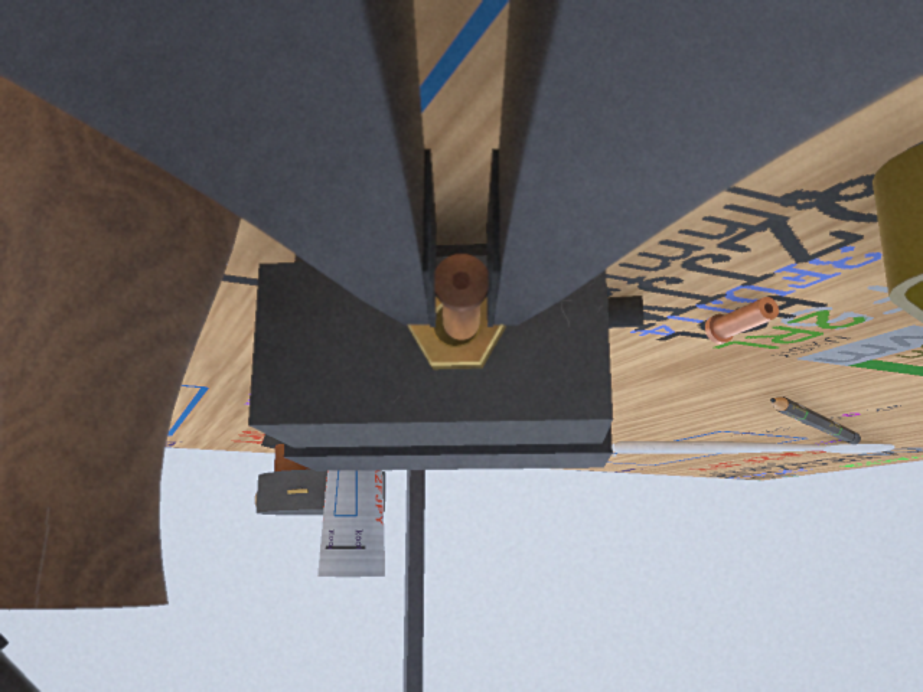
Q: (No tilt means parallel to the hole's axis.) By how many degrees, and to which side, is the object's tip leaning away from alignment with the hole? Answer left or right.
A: 5 degrees, left
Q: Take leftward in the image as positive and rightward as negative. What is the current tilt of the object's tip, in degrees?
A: 5°
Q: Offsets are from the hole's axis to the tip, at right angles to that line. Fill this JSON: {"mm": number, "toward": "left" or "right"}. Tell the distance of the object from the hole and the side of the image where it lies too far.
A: {"mm": 1.0, "toward": "right"}
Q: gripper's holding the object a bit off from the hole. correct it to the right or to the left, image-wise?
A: to the left
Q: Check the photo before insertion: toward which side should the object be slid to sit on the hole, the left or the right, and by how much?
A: The left, 1.0 mm
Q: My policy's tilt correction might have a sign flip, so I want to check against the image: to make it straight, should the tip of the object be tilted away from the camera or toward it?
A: The tip should be tilted toward the camera.
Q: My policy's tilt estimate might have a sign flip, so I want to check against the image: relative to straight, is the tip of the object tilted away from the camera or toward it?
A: The tip is tilted away from the camera.
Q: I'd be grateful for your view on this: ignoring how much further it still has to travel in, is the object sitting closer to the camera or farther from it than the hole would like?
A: closer
